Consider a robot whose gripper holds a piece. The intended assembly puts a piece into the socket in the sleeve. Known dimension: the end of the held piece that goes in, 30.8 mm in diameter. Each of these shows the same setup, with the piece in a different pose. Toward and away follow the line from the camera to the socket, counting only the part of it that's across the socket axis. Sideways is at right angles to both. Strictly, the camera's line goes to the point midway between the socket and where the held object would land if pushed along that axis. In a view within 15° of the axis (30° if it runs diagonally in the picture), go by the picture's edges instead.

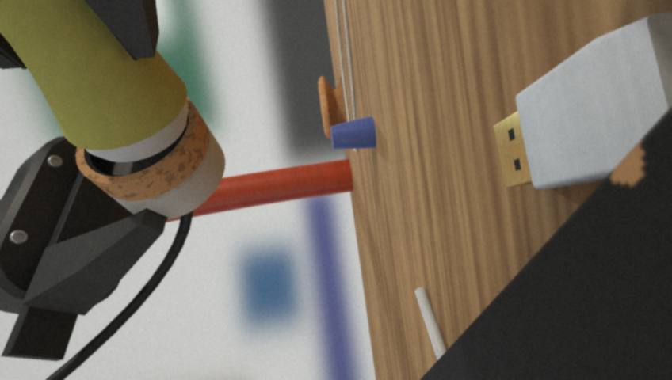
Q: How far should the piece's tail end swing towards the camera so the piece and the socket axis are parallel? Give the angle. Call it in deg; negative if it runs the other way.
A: 0
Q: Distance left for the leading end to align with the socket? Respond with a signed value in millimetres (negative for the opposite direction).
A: 1.7
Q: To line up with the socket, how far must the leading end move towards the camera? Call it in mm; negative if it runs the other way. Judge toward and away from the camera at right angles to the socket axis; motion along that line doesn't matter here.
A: -1.9
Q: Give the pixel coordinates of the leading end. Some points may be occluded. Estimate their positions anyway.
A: x=141, y=128
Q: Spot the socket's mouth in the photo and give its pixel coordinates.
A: x=136, y=132
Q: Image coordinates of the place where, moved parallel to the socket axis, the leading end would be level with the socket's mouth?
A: x=144, y=131
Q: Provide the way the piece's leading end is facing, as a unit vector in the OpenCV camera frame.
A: [0.07, 0.60, 0.80]

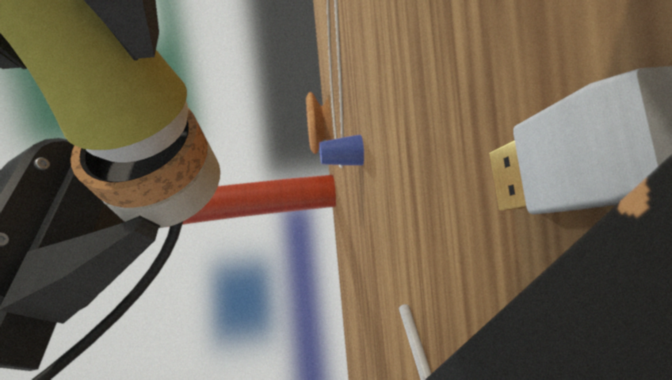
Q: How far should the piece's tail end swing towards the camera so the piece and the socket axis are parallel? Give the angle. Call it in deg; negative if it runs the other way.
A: 2
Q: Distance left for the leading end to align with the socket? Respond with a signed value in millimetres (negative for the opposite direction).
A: 3.3
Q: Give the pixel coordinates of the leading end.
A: x=141, y=128
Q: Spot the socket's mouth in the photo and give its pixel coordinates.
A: x=135, y=139
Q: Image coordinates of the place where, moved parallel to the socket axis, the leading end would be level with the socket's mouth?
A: x=146, y=135
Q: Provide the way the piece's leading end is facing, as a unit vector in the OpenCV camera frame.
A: [0.07, 0.60, 0.80]

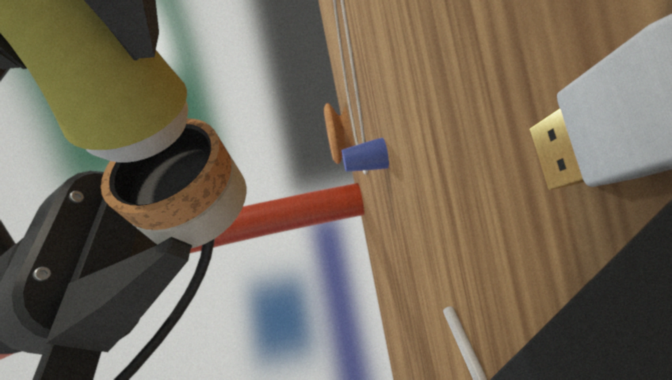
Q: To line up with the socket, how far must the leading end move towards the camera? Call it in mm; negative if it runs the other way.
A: 6.8
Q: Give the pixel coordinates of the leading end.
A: x=141, y=128
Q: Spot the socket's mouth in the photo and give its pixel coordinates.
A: x=160, y=161
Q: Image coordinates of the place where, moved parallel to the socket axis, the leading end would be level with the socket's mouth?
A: x=157, y=147
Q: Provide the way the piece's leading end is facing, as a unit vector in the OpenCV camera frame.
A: [0.07, 0.60, 0.80]

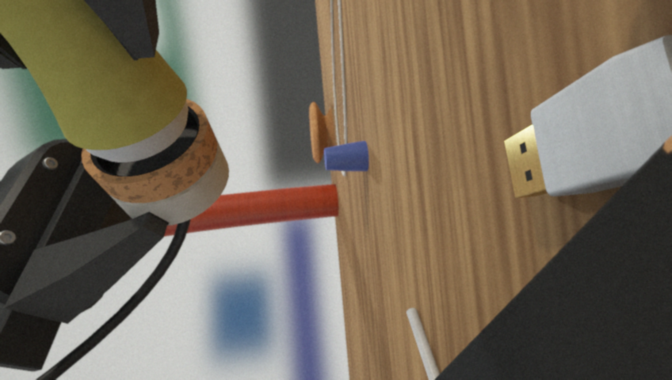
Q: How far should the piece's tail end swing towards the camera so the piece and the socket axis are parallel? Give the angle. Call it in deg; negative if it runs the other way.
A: 0
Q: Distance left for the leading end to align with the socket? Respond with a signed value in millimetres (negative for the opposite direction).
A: 0.0
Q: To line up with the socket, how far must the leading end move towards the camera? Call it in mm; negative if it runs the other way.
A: 0.0
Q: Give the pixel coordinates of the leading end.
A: x=141, y=128
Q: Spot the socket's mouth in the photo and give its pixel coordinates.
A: x=146, y=135
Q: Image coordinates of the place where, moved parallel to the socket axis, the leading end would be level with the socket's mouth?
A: x=146, y=135
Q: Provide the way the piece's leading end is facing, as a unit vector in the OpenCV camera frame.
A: [0.07, 0.60, 0.80]

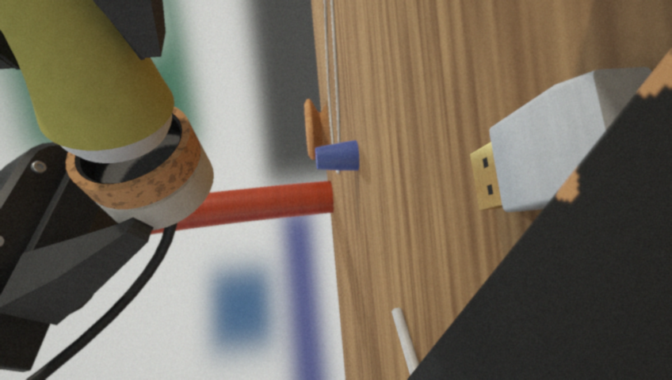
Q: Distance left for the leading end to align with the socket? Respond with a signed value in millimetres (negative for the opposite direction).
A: 0.1
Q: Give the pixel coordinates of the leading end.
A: x=119, y=129
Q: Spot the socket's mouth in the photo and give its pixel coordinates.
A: x=129, y=142
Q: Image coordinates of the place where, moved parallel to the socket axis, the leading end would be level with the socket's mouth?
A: x=129, y=142
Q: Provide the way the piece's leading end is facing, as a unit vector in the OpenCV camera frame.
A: [-0.12, 0.61, 0.78]

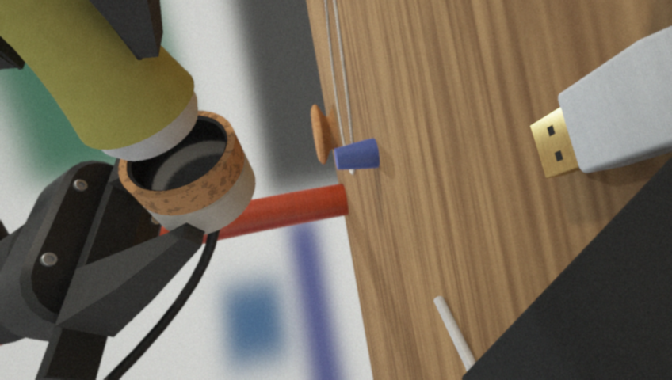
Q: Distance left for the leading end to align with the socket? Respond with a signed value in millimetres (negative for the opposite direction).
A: -1.4
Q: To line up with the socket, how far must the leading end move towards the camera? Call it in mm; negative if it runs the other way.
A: 2.0
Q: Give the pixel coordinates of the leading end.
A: x=154, y=126
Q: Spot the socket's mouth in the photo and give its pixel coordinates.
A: x=177, y=150
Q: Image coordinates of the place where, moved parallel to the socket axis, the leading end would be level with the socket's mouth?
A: x=171, y=149
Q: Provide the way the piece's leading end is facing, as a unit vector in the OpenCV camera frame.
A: [0.20, 0.58, 0.79]

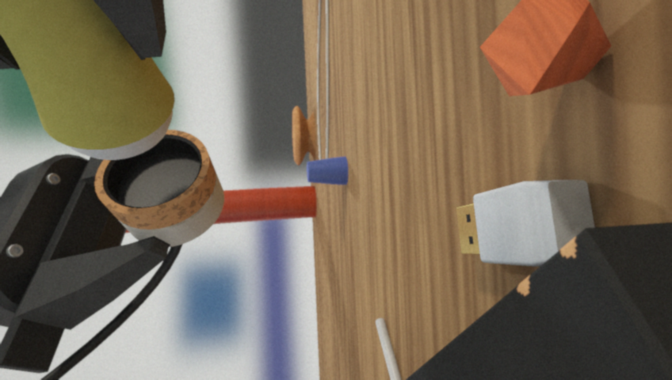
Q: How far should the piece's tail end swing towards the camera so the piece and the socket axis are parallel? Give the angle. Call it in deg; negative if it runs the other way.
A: -5
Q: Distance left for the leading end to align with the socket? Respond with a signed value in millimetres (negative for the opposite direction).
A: -1.1
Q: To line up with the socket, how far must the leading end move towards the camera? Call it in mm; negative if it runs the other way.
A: 1.9
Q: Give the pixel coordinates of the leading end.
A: x=121, y=124
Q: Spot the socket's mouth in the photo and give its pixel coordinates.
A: x=153, y=168
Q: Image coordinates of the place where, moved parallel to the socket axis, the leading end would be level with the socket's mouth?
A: x=148, y=166
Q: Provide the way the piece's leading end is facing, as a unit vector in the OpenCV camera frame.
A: [-0.12, 0.55, 0.82]

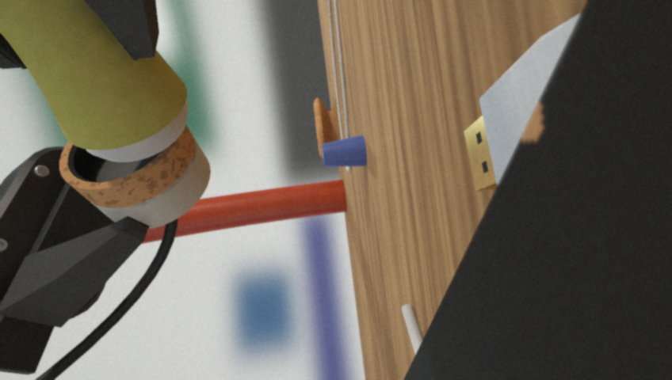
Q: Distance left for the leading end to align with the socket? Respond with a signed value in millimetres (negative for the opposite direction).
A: 6.6
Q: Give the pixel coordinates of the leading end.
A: x=141, y=128
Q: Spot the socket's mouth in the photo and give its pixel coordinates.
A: x=121, y=140
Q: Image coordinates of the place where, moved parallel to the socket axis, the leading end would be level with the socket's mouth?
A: x=146, y=135
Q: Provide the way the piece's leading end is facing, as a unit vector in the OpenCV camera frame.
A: [0.07, 0.60, 0.80]
